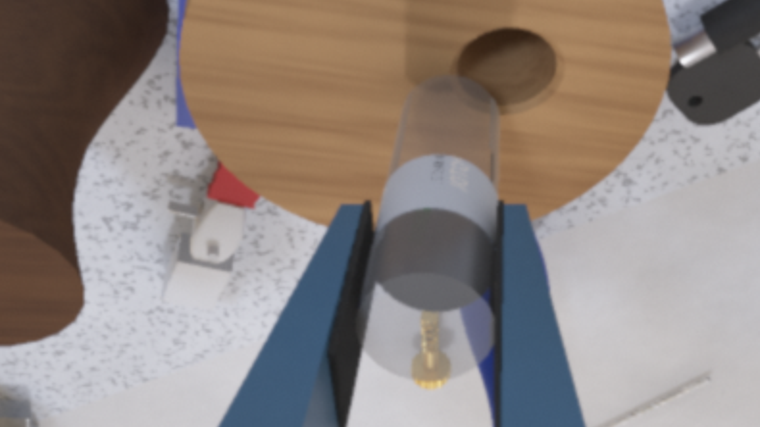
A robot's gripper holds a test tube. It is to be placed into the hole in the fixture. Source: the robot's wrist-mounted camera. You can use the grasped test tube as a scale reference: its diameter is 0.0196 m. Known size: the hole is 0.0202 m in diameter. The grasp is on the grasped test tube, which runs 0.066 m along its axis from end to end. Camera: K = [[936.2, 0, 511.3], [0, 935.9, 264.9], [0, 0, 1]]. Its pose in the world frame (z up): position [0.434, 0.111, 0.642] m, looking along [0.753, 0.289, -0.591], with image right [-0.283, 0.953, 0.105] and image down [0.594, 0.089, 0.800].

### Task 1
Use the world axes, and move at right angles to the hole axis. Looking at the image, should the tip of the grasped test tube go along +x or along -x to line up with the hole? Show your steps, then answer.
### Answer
Move right ≈ 12.2 mm, along [-0.34, 0.94, 0.00]
Move farther from the camera ≈ -4.4 mm, along [0.94, 0.34, 0.00]
x: 12.2 × -0.34 + -4.4 × 0.94 = -8.3 mm
Answer: -x

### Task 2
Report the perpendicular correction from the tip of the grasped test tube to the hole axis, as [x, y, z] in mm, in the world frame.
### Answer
[-8.4, 10.0, 0.0]

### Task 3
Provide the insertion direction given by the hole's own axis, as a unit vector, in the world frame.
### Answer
[0.00, 0.00, -1.00]

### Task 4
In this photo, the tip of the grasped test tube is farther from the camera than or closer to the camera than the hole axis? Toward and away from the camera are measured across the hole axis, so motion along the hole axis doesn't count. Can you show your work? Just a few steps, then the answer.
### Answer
Tip at (450, 119), hole at (507, 73)
Gap along the axis ≈ 6.4 mm
Pushed straight in, it lands at (448, 96)
Its miss has a component of 16.6 px farther from the camera
Scale that way ≈ 3.74 px/mm
Offset = 16.6 / 3.74 = 4.4 mm
Answer: farther

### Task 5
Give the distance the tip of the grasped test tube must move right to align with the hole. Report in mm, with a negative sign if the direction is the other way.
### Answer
12.2

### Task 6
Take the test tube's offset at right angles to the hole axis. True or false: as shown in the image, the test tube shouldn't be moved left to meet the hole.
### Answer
True

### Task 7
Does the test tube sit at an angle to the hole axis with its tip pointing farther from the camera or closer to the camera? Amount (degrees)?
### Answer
19° farther

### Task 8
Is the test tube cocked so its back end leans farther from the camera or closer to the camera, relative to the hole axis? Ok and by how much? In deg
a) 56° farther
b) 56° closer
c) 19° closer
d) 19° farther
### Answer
c

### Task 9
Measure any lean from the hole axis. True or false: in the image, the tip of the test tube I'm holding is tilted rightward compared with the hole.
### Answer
True

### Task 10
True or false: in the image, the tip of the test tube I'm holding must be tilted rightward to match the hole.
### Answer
False
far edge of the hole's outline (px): (510, 109)
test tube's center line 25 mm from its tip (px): (443, 182)
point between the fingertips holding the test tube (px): (436, 236)
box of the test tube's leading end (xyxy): [406, 77, 494, 158]
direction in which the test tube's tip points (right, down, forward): [0.00, -0.57, 0.82]
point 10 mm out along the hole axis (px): (512, 108)
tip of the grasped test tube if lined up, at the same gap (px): (510, 95)
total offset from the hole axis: 13.0 mm
